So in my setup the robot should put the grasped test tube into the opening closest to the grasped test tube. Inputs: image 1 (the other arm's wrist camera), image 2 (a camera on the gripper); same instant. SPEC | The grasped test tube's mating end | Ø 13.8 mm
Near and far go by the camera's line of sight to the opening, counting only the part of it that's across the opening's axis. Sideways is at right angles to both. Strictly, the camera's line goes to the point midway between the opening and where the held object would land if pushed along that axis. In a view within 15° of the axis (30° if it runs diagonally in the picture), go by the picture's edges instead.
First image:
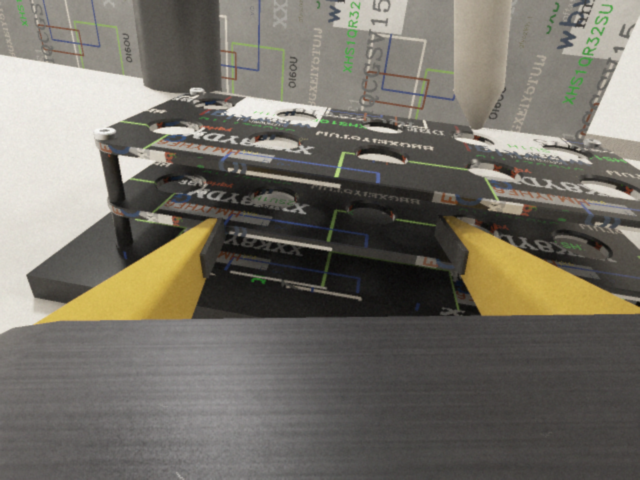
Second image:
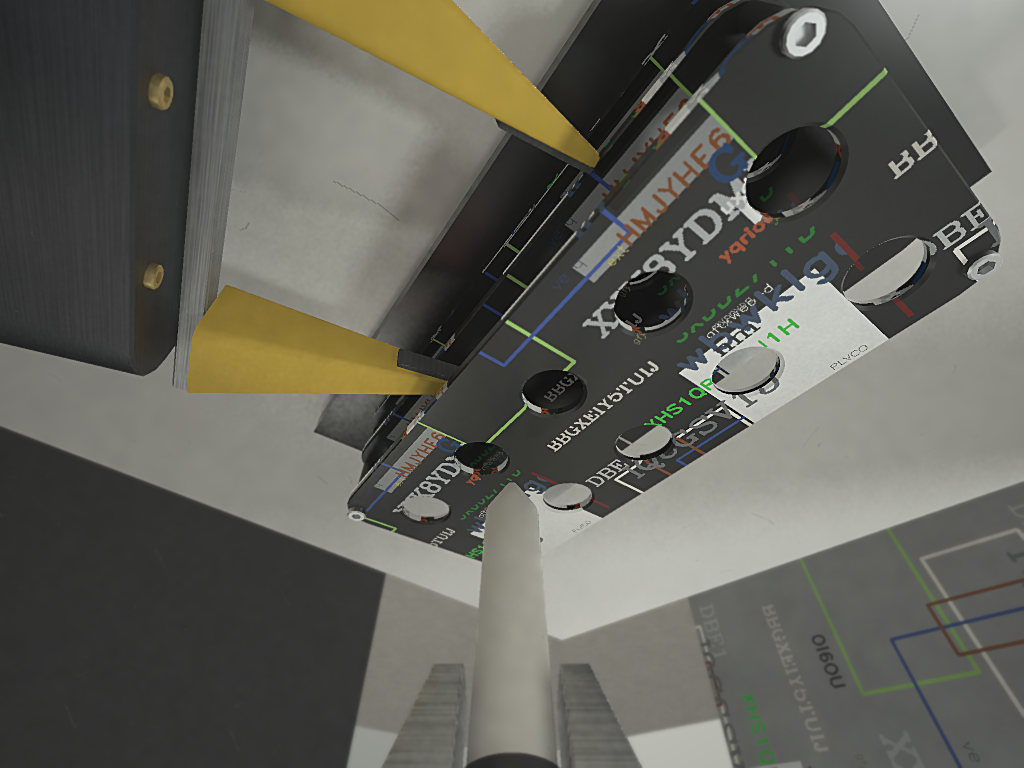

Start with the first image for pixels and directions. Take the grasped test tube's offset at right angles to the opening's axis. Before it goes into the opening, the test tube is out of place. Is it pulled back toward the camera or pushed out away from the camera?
Pushed out
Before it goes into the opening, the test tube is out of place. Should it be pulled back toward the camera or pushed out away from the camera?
Pulled back
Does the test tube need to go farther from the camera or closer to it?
Closer to the camera, by 4.6 mm.
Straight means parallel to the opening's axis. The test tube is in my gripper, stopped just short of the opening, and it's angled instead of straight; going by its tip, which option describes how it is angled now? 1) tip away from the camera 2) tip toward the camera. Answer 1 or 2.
1
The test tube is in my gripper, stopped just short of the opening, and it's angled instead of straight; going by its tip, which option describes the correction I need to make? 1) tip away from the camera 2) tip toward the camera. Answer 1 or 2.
2
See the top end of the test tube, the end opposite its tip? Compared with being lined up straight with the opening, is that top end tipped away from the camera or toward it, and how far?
Toward the camera, 16 degrees.
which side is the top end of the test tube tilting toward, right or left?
left
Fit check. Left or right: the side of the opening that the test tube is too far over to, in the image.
Left
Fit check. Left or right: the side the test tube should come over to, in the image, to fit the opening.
Right
